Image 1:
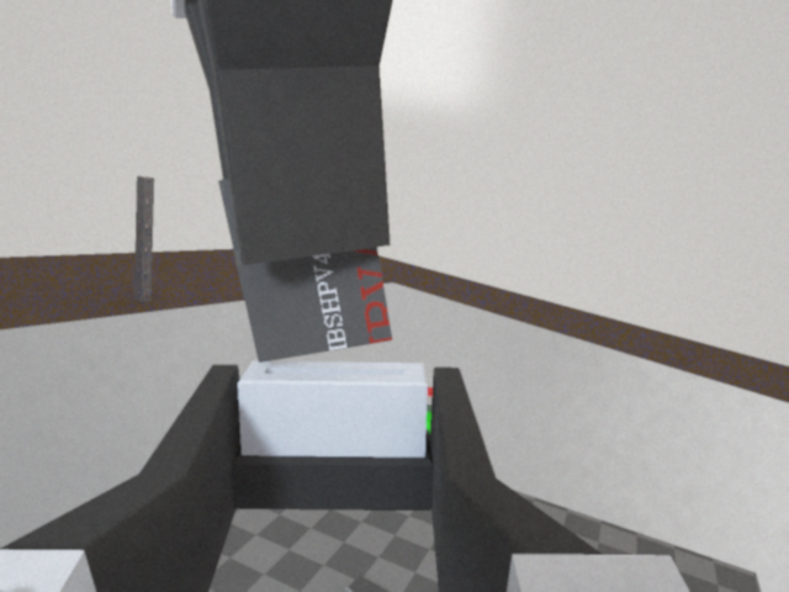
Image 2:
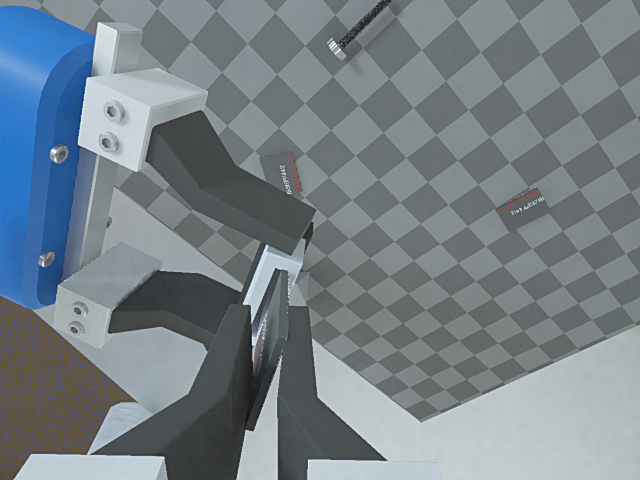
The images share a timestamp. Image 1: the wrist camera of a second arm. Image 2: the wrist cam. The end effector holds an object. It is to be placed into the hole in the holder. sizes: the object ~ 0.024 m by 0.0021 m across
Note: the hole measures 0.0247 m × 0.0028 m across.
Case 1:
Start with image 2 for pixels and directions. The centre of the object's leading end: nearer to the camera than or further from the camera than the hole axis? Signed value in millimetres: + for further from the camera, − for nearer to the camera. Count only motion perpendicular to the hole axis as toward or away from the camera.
-1.5
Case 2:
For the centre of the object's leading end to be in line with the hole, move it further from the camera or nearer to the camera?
Further
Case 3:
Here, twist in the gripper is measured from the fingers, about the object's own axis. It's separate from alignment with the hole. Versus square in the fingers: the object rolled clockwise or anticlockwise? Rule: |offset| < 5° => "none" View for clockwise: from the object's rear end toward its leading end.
Clockwise
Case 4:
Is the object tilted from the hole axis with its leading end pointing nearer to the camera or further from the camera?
Further
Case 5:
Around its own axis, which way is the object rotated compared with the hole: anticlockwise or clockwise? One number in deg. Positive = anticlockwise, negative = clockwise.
3
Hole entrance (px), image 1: [335, 371]
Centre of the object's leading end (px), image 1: [326, 350]
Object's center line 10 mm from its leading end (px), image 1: [315, 296]
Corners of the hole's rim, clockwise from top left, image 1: [267, 367], [405, 369], [405, 375], [263, 373]
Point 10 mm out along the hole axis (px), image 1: [335, 316]
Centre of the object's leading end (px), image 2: [272, 308]
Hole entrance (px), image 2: [265, 304]
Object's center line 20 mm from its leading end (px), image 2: [268, 351]
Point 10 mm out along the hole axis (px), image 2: [259, 327]
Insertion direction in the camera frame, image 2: [0.03, -0.48, 0.88]
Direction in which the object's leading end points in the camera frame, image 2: [-0.06, -0.34, 0.94]
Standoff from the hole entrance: 3.3 mm
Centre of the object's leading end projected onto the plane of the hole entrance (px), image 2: [273, 301]
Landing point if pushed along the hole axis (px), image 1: [326, 367]
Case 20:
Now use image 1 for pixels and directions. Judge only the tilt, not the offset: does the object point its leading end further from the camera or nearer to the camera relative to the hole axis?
Nearer
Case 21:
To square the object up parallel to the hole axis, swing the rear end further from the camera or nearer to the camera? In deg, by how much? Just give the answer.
2° nearer
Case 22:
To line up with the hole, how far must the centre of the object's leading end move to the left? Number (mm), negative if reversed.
-1.6
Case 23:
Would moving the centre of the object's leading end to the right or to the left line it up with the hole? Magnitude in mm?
1.6 mm right
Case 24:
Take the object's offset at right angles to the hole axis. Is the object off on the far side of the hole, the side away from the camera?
Yes
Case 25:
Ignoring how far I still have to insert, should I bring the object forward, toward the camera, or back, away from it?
I should bring it forward.
